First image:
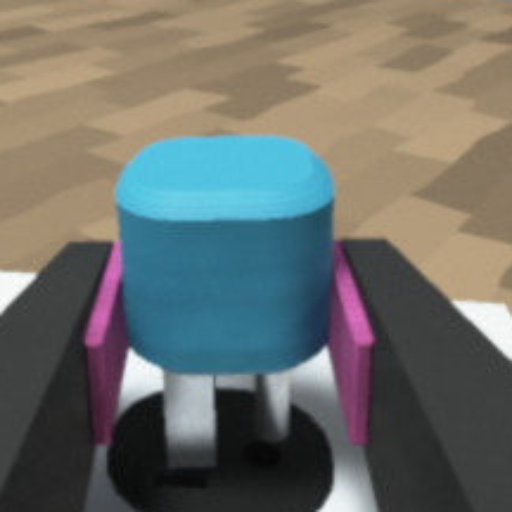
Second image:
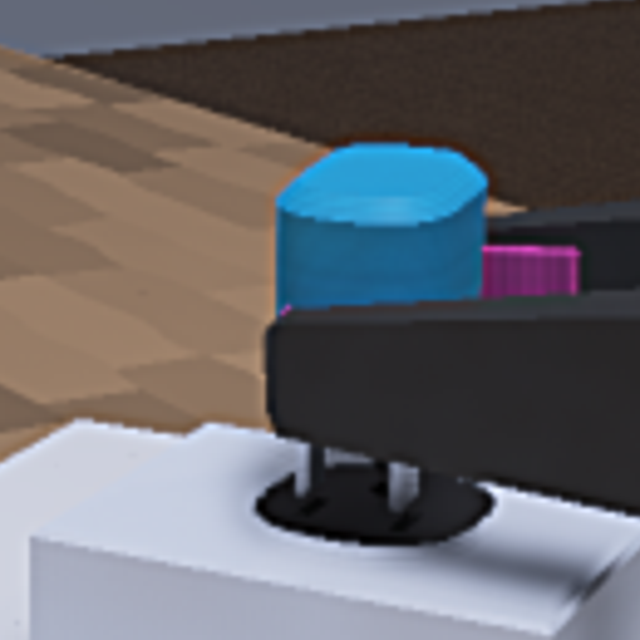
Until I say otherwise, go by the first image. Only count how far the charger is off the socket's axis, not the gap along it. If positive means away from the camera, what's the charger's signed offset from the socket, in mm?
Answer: +1.1 mm
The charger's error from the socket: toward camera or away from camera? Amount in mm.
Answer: Away from camera, 1.1 mm.
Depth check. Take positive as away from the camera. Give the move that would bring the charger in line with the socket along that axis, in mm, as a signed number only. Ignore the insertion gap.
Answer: -1.1
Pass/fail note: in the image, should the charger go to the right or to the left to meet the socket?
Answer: To the left
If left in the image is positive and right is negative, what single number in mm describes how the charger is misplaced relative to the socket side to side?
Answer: -1.2 mm
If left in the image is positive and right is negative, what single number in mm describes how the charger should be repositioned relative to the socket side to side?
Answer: +1.2 mm
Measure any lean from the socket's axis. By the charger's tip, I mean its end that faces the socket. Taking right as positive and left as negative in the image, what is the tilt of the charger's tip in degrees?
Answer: 5°
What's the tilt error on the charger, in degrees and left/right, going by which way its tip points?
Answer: 5° right
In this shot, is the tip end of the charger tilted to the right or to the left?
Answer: It's tilted to the right.
